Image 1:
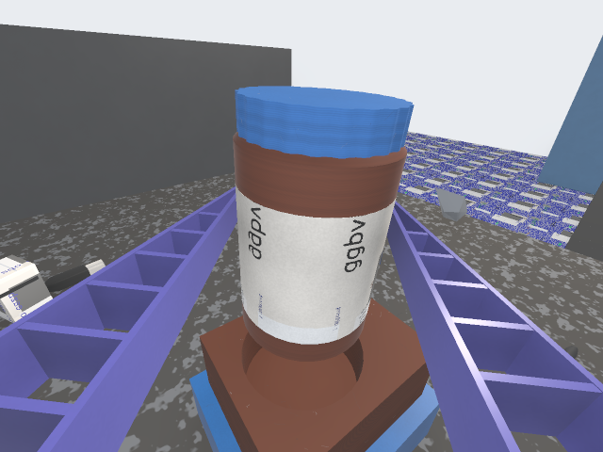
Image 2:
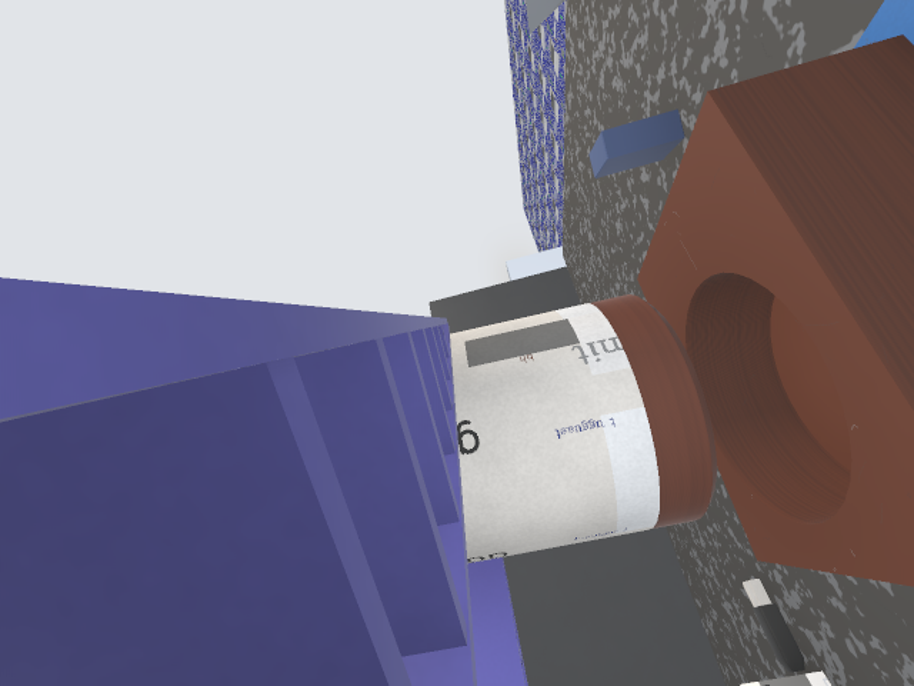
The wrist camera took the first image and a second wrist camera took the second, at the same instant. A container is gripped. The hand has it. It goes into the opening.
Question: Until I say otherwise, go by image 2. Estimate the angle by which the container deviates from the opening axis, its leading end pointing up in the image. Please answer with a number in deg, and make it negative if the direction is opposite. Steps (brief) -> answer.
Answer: Leading end at [657, 401]
50 mm back along its center line: [471, 439]
If it were straight, that would be at [473, 443]
The difference has a component of 3.7 px up in the image
At about 3.77 px/mm, that's 3.7 / 3.77 = 1.0 mm
Its rear end leans asin(1.0 / 50) = 1° that way, so its leading end points down in the image
So: -1
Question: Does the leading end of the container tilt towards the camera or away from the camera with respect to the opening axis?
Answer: Away
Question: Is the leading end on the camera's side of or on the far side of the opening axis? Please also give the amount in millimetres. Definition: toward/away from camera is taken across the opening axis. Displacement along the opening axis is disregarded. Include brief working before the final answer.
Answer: Image 2: leading end at [657, 401], opening at [746, 393]
Image 1: leading end at [303, 309], opening at [302, 347]
Let g be the gap along the axis, d the offset away from image 2's camera, and s the offset downward in image 2
s ≈ -2.9 mm
In image 2 it looks 19.6 mm out along the axis: 0.9 g + 0.43 d + 0.01 s = 19.6
In image 1 it looks -0.4 mm across the axis (right is positive): -0.48 d - 0.88 s = -0.4
Solving: g = 18.9 mm, d = 6.2 mm
So: Far side, 6.2 mm
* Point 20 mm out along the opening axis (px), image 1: [303, 318]
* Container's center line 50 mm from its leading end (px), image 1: [312, 220]
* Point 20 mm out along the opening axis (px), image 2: [663, 412]
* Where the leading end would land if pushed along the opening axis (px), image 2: [730, 384]
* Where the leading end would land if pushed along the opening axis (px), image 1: [302, 336]
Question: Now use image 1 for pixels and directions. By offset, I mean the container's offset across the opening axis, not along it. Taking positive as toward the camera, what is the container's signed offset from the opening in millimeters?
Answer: -6.7 mm
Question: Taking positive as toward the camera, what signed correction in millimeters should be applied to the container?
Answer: +6.7 mm
